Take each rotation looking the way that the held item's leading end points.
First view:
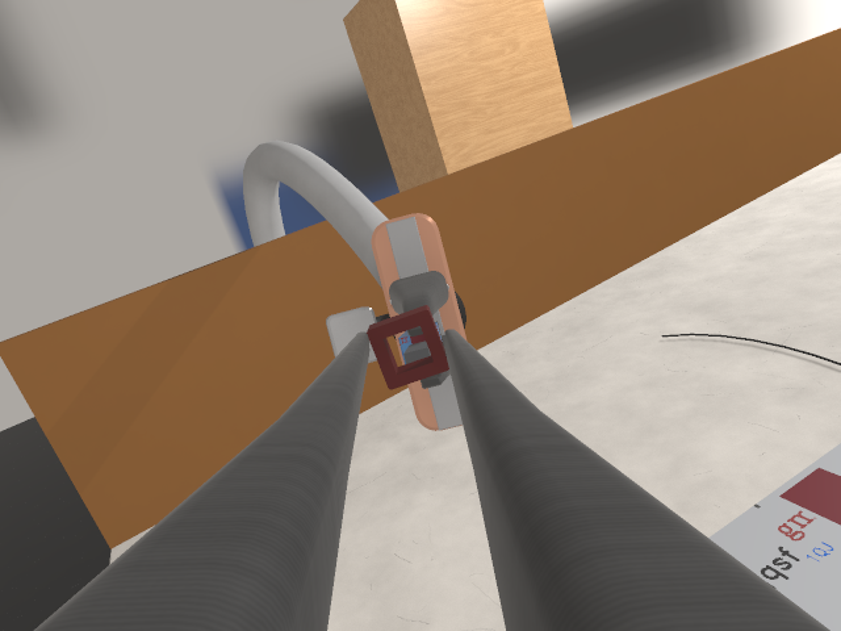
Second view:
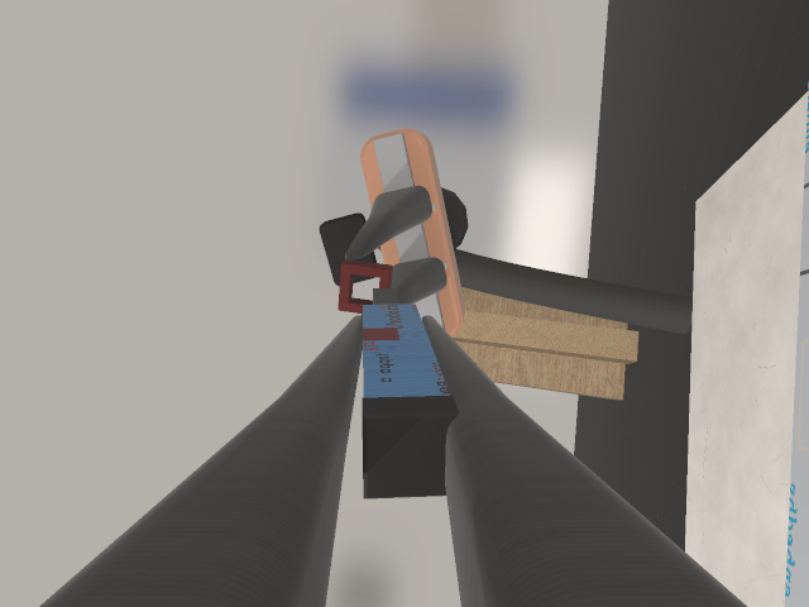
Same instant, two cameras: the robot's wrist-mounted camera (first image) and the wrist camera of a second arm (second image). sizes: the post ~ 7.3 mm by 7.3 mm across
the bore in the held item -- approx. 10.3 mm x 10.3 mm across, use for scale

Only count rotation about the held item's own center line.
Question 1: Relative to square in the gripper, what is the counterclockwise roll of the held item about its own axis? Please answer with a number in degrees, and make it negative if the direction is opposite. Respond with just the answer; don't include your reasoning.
18.7
